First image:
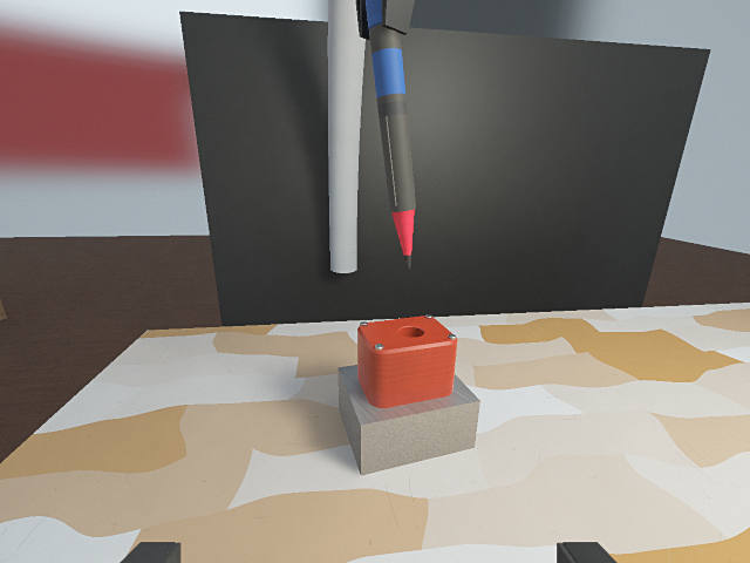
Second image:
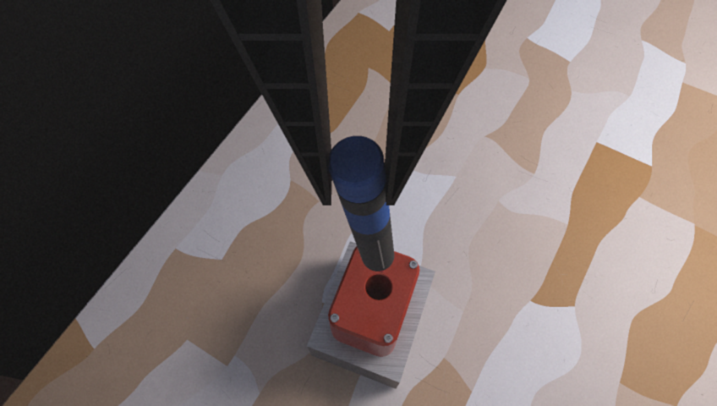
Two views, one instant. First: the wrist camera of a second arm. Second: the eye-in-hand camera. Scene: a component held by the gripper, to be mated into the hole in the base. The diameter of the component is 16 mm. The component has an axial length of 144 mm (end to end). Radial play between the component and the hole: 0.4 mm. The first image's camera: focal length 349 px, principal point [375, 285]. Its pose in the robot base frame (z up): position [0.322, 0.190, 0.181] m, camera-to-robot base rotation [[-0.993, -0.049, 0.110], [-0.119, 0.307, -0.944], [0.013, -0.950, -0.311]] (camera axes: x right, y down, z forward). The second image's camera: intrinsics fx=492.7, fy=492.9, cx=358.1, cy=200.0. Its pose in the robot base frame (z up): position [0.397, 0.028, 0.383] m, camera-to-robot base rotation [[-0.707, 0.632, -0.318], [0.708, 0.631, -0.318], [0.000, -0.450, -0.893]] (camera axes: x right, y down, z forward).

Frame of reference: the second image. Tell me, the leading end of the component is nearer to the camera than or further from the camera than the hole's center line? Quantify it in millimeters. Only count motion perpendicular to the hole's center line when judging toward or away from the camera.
4.9 mm nearer
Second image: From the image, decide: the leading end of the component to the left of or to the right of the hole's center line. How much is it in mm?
0.8 mm right
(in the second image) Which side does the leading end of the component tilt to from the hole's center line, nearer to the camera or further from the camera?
further
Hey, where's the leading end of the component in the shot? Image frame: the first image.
[408, 268]
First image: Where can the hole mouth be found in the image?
[411, 331]
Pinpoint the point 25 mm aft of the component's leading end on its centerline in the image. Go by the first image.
[404, 229]
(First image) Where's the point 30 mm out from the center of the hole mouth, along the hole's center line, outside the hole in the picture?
[413, 289]
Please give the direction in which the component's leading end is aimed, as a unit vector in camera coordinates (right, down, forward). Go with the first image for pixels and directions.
[0.13, 0.95, 0.30]
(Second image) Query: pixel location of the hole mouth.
[378, 286]
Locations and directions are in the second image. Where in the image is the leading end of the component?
[381, 271]
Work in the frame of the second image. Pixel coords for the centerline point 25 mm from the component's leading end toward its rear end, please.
[379, 260]
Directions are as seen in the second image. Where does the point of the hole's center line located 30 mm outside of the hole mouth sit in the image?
[380, 271]
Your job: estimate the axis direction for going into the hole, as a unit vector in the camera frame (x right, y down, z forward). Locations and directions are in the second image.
[0.00, 0.45, 0.89]
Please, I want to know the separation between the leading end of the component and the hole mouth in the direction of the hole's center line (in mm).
45.1
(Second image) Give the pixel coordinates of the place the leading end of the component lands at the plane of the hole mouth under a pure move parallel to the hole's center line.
[378, 294]
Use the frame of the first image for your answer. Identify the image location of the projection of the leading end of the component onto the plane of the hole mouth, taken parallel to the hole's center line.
[406, 333]
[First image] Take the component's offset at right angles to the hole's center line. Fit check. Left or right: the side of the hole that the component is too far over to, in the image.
Left
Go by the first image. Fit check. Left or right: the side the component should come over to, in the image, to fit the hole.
Right
